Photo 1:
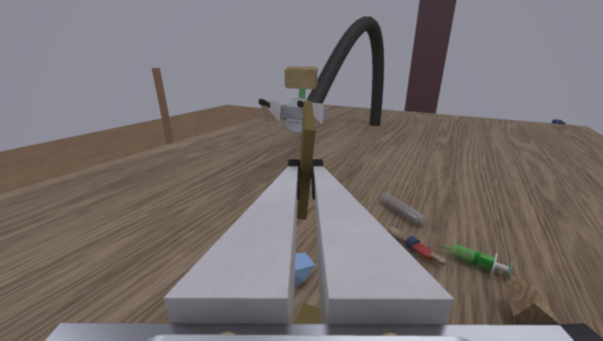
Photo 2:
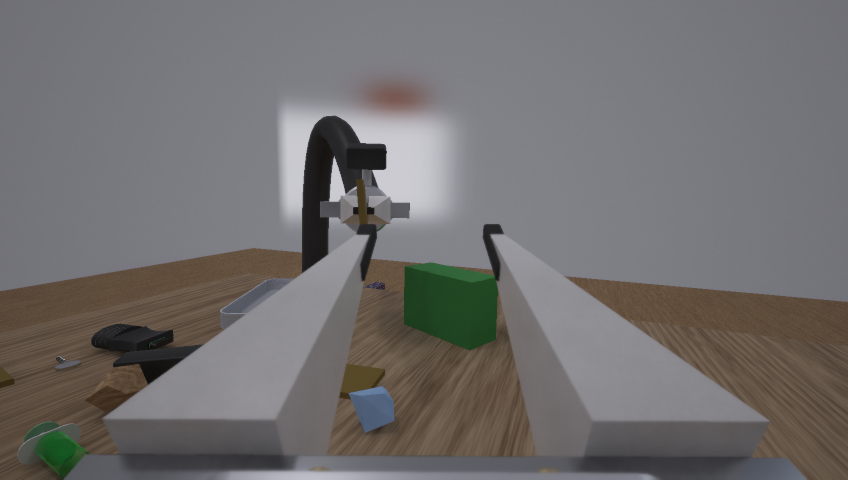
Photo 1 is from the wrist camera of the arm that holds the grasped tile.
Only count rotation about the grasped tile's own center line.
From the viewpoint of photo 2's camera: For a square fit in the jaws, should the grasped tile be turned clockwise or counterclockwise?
Clockwise
